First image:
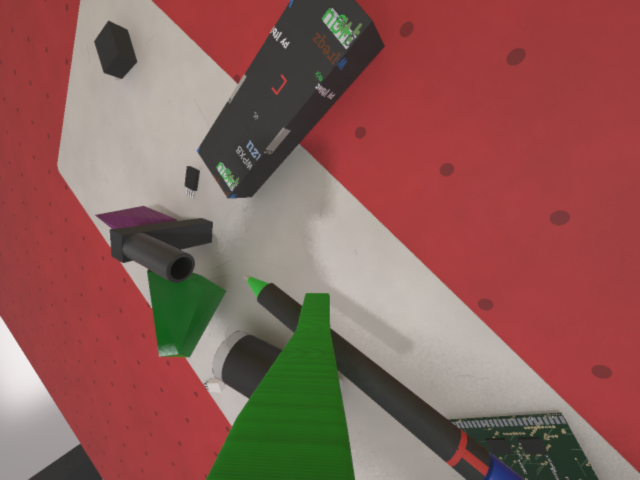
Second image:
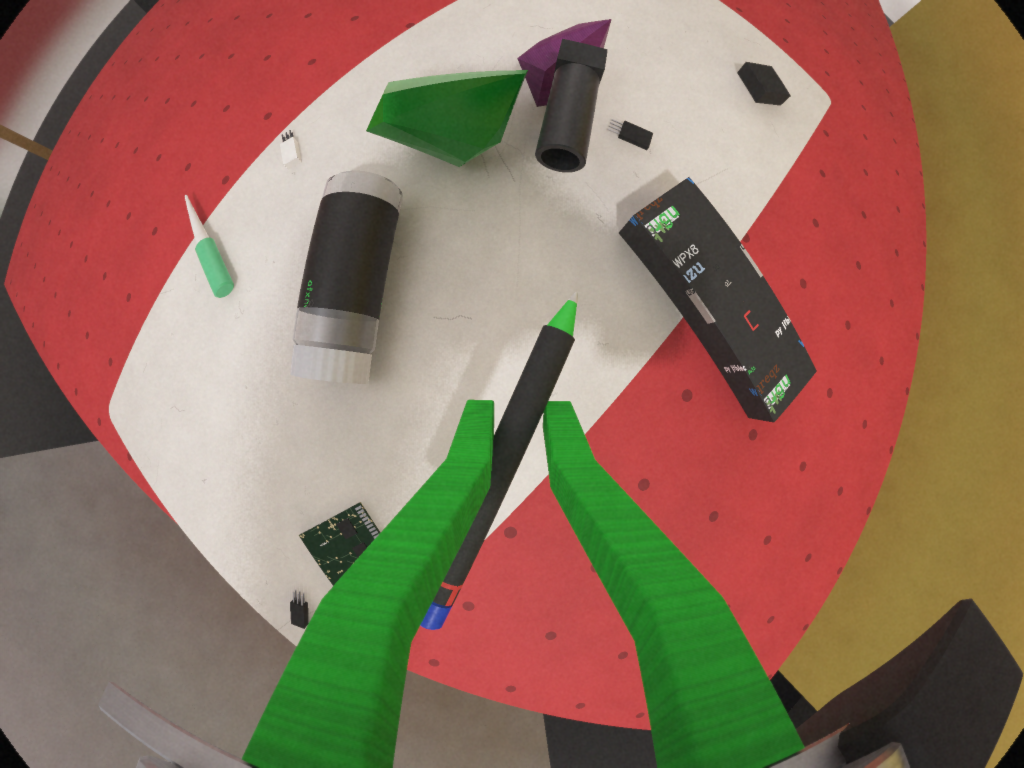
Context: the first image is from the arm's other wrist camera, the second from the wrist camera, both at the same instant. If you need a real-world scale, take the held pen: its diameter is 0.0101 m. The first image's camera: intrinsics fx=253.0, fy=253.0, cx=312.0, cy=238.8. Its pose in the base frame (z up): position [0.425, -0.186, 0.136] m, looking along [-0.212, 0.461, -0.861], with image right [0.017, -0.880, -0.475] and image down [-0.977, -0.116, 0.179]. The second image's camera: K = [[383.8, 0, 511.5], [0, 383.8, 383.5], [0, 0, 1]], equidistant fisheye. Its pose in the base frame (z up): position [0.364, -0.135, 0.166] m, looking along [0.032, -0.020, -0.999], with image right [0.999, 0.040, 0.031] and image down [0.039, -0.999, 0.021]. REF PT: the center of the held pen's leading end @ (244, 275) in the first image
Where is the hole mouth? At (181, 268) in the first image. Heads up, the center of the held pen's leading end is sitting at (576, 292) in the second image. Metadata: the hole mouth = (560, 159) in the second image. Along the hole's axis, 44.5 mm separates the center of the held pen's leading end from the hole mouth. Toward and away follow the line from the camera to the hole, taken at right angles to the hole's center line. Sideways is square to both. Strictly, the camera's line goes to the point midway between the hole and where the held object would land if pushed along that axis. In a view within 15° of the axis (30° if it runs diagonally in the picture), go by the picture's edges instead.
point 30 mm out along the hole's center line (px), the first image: (221, 288)
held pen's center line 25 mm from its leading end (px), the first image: (285, 308)
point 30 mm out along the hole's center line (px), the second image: (543, 239)
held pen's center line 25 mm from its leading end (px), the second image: (542, 369)
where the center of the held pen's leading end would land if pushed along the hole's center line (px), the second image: (598, 167)
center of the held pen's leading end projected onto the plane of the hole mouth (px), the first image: (180, 246)
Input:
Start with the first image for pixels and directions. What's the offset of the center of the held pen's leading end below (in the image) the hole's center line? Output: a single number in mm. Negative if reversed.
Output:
-9.6
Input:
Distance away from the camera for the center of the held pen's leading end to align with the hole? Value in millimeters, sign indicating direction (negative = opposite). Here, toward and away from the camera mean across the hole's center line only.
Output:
8.3
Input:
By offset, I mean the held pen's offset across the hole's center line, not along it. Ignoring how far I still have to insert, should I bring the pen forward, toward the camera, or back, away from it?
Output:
I should bring it back.
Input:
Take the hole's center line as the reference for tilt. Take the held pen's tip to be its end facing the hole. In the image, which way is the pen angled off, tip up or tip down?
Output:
Tip up
